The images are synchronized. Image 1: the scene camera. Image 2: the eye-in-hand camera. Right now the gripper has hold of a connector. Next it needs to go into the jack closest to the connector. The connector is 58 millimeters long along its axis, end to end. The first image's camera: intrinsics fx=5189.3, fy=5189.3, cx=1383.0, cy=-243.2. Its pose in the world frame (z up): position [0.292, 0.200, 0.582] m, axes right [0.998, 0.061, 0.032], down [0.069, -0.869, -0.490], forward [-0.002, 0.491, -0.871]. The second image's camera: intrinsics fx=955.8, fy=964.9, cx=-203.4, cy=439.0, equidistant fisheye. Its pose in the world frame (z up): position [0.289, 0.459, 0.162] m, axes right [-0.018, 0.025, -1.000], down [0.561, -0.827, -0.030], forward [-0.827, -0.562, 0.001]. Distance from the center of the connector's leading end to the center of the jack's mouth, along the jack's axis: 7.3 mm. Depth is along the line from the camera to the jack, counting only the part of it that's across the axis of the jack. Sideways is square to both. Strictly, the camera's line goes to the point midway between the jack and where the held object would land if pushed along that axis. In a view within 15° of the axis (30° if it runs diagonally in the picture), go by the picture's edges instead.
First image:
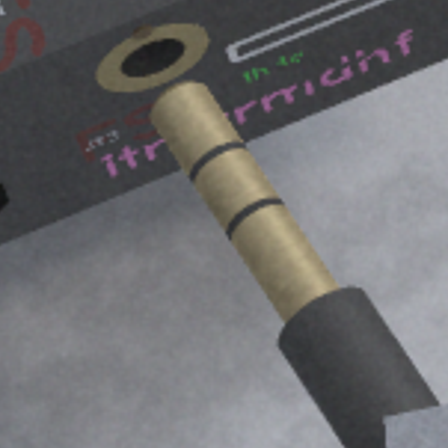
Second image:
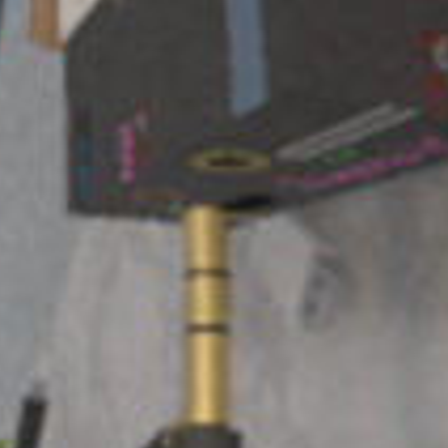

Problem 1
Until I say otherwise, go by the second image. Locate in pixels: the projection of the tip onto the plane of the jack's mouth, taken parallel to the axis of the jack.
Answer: (203, 157)
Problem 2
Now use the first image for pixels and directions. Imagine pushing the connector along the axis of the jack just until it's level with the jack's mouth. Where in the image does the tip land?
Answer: (148, 38)
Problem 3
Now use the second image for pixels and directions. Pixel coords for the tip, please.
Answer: (204, 210)
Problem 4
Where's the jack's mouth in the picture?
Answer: (229, 161)
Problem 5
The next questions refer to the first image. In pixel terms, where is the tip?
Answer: (174, 97)
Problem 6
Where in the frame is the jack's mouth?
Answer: (152, 57)
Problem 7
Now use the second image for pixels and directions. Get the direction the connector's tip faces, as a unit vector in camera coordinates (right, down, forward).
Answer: [0.06, -0.99, 0.08]
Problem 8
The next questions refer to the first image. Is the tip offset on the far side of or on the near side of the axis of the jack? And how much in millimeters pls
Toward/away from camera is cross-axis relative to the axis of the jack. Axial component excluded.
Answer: 4.2 mm to the near side
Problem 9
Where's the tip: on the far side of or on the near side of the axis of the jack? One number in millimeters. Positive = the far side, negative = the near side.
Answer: -4.2
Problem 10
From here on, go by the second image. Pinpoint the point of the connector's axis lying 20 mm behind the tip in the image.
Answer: (207, 355)
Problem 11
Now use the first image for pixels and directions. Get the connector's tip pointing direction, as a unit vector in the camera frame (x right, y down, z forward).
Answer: [-0.58, -0.70, 0.41]
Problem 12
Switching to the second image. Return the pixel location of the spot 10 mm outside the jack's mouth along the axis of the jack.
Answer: (230, 233)
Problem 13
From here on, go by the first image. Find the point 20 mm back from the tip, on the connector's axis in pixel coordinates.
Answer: (272, 245)
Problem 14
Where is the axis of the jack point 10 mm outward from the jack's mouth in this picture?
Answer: (187, 138)
